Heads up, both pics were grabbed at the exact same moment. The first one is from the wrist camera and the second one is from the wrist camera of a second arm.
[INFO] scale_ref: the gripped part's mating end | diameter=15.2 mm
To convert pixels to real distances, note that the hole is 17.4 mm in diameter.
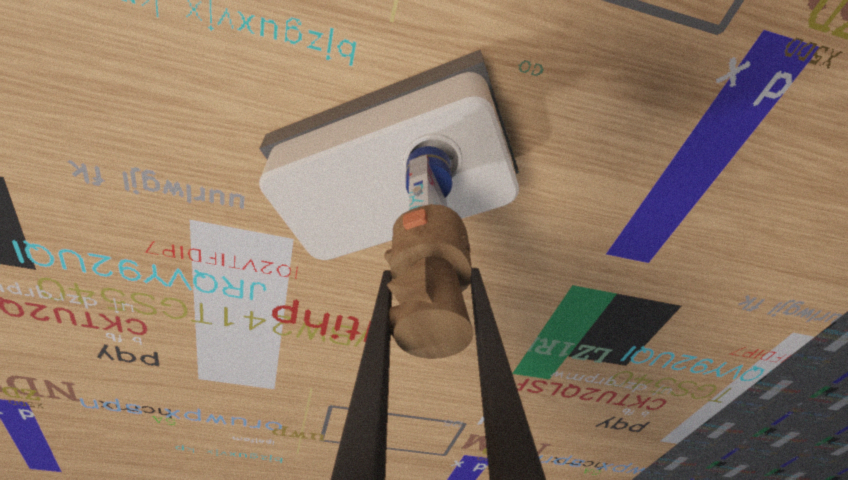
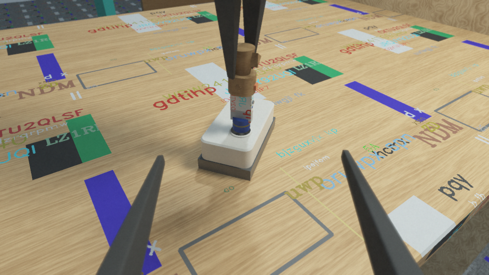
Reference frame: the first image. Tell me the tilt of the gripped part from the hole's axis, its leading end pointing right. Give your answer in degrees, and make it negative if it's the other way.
0
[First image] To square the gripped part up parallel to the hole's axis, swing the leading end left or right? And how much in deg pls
0°
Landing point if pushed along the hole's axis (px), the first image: (428, 163)
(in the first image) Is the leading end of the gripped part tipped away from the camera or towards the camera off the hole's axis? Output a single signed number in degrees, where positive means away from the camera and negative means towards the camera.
0
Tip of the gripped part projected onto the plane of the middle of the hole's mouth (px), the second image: (241, 128)
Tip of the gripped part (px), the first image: (428, 164)
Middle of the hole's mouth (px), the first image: (433, 161)
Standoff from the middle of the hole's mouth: 0.6 mm
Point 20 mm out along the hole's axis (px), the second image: (241, 110)
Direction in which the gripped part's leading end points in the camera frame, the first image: [0.00, -0.67, 0.74]
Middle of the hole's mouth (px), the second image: (240, 129)
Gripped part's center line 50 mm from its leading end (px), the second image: (242, 75)
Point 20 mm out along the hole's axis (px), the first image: (434, 197)
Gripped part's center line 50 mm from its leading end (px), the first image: (431, 268)
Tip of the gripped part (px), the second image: (241, 128)
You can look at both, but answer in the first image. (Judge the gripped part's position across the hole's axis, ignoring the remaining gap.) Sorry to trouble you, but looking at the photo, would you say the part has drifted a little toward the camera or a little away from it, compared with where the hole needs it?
away
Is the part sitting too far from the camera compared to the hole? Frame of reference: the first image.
Yes
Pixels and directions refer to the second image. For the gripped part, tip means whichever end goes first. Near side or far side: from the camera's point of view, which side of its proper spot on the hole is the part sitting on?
Far side
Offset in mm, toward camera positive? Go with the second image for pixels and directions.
-1.7 mm
